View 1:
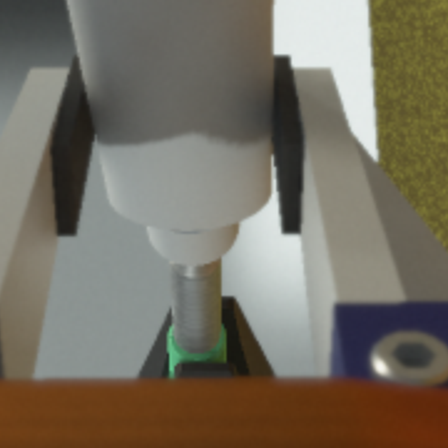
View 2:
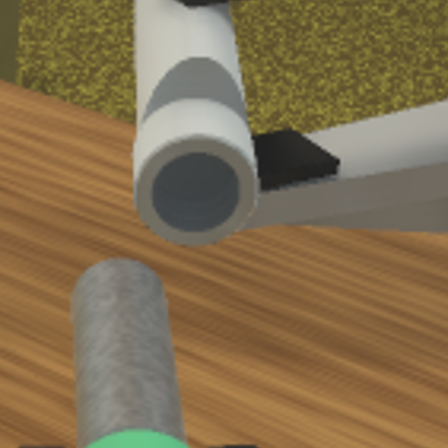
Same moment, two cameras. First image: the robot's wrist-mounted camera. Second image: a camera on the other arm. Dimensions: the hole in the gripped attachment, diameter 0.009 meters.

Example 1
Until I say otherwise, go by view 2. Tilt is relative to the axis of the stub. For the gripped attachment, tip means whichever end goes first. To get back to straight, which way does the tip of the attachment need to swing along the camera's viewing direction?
Toward the camera
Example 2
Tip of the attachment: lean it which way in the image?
Right
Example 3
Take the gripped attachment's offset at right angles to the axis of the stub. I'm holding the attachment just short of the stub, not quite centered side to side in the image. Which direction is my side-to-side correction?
Leftward.
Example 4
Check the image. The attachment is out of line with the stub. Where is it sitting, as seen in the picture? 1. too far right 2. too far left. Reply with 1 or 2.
1
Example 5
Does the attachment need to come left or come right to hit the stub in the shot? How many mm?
Left, 8.7 mm
